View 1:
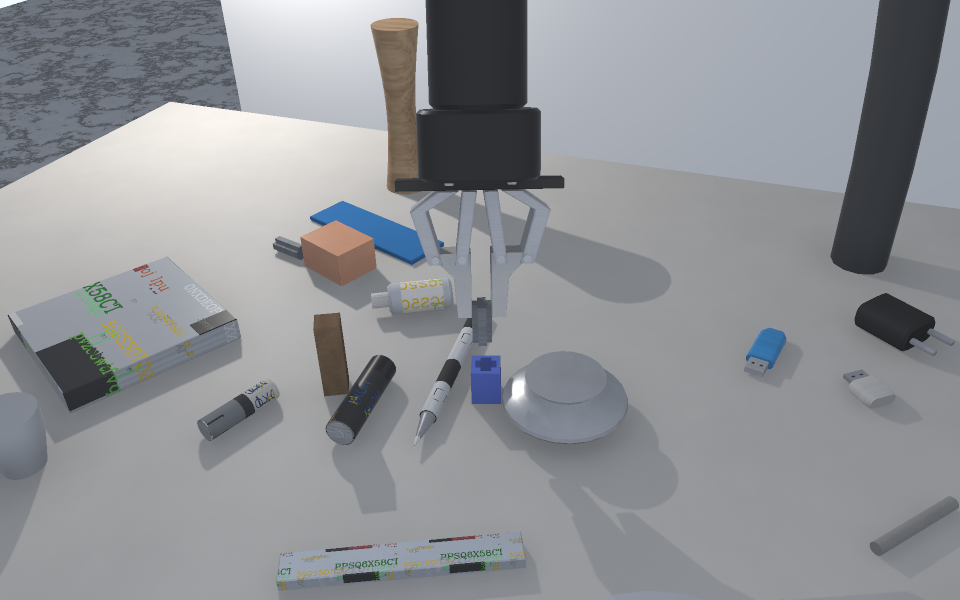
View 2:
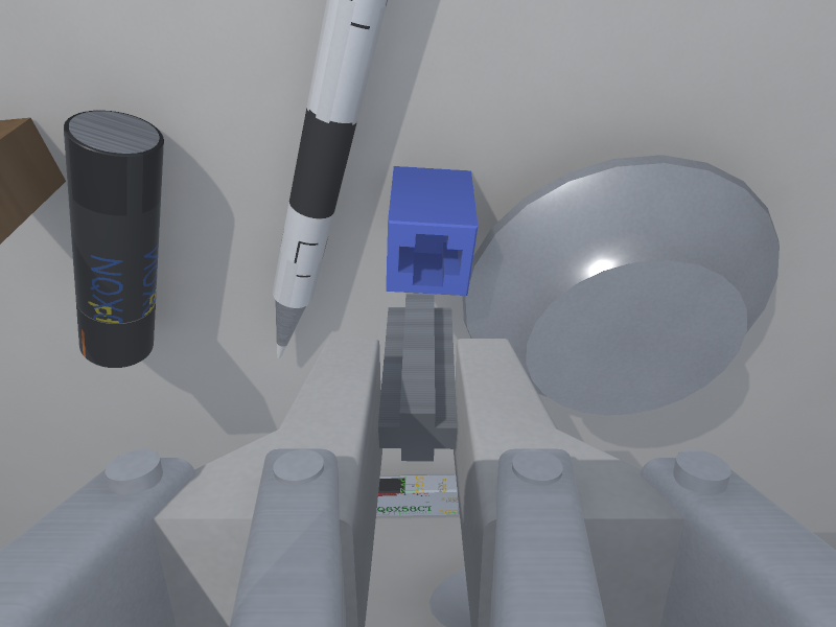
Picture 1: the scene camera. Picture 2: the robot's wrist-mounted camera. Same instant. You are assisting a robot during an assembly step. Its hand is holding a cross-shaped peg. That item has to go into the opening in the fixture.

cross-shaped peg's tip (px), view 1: (482, 340)
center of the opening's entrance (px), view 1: (485, 364)
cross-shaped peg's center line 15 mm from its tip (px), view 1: (481, 319)
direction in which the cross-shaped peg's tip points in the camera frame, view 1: [0.02, 0.83, 0.56]
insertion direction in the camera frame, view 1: [0.02, 0.83, 0.56]
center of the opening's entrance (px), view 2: (429, 261)
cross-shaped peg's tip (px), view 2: (419, 317)
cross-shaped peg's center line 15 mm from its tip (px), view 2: (418, 377)
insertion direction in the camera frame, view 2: [0.02, -0.65, 0.76]
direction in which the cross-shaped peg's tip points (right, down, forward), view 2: [0.02, -0.65, 0.76]
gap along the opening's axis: 1.80 cm
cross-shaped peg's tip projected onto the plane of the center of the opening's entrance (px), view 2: (421, 260)
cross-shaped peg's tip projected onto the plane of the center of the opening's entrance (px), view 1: (482, 364)
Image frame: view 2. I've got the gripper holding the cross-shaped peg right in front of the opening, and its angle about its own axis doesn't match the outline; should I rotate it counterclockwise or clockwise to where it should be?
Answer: Rotate it 3° clockwise.
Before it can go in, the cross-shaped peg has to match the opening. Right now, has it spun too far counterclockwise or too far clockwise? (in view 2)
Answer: counterclockwise
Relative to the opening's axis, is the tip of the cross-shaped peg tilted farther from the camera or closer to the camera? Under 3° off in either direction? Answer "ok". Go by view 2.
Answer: ok
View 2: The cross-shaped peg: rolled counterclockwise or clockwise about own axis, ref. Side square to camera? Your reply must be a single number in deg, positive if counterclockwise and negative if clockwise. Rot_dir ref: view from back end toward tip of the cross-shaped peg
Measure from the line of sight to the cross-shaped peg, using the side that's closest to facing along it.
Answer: +1
